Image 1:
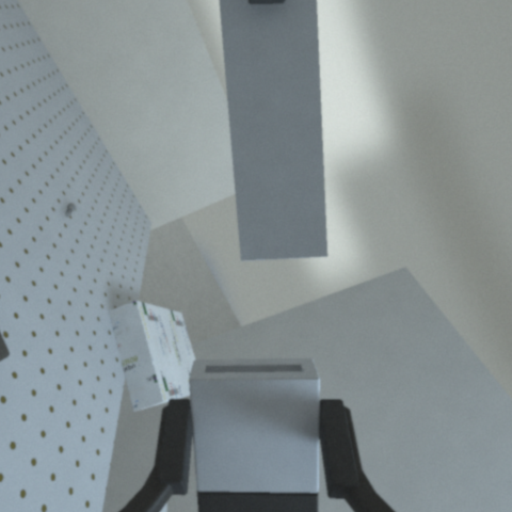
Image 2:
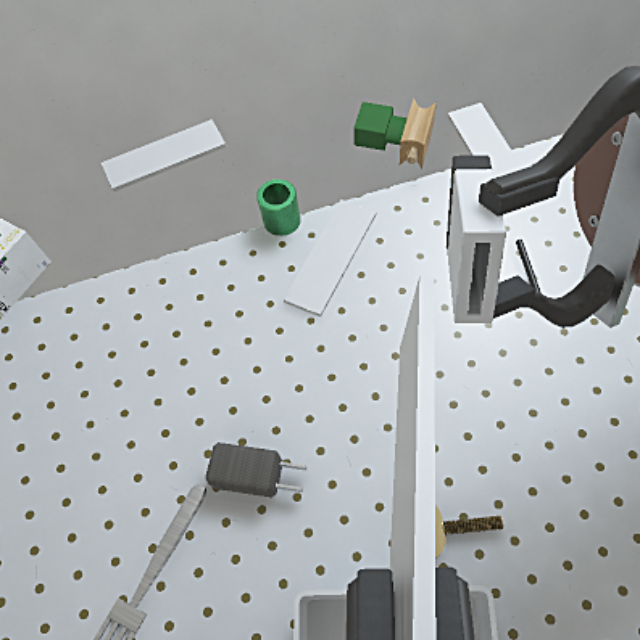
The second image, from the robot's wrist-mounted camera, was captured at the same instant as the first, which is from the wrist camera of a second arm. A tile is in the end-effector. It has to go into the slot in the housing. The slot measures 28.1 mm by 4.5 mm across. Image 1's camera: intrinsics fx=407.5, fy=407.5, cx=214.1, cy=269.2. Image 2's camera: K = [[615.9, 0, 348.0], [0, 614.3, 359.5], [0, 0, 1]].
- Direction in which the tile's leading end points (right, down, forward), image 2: [0.09, -0.74, 0.66]
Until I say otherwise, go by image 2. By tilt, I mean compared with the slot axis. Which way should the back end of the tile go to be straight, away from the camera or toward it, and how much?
Toward the camera, 2.4 degrees.
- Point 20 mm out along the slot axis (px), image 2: [485, 324]
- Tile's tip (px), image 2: [415, 313]
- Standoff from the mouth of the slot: 28 mm
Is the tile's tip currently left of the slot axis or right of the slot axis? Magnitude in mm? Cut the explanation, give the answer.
Left, 19 mm
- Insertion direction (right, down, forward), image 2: [0.05, -0.71, 0.70]
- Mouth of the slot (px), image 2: [478, 281]
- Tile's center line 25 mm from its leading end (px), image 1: [278, 178]
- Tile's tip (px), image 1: [283, 258]
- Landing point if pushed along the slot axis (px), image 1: [284, 339]
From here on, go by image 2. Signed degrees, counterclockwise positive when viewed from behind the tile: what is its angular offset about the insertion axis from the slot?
-10.1
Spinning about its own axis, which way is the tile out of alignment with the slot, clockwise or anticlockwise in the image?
It's out clockwise.
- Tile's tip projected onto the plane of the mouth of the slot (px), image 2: [413, 252]
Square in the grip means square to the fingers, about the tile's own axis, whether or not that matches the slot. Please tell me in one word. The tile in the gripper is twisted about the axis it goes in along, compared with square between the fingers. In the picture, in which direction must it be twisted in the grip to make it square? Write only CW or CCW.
CCW
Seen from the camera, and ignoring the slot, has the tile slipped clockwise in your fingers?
Yes
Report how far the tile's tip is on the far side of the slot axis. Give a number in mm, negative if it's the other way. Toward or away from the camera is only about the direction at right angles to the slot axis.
-14
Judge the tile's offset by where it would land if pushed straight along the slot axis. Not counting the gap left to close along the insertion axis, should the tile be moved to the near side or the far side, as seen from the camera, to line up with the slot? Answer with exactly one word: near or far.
far
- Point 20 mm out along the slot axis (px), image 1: [251, 302]
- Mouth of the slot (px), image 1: [253, 368]
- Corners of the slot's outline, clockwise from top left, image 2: [475, 243], [491, 243], [481, 315], [467, 315]
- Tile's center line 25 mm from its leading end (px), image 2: [414, 384]
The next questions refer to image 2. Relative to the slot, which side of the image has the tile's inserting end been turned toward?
Right
